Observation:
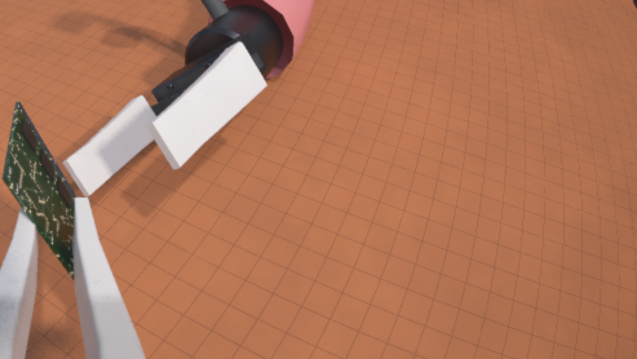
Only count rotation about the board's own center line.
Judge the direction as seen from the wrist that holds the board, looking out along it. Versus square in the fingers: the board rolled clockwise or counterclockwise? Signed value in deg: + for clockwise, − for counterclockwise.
-27
